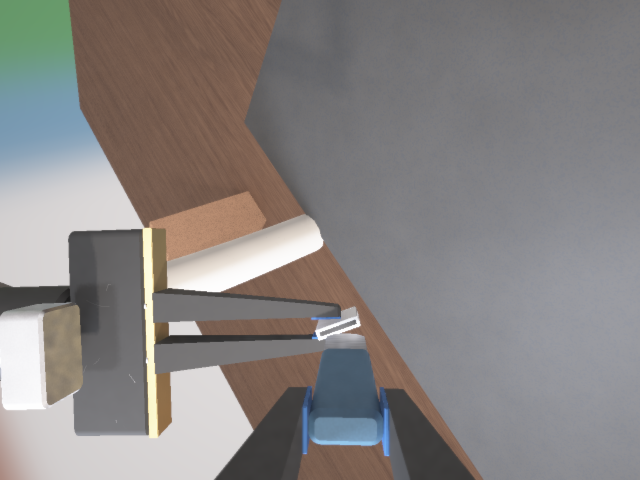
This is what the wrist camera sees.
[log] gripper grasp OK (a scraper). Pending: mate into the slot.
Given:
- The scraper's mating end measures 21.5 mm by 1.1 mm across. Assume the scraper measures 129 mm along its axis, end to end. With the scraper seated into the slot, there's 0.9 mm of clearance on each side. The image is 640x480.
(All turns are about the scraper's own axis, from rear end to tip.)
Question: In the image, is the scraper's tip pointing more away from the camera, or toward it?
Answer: Away
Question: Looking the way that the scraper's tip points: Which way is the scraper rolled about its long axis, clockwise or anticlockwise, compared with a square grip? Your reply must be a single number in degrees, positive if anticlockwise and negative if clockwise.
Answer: 0
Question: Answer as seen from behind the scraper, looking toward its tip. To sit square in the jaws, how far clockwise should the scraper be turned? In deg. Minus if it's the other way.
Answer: 0
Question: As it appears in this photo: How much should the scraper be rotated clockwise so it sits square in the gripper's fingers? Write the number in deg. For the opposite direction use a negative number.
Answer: 0
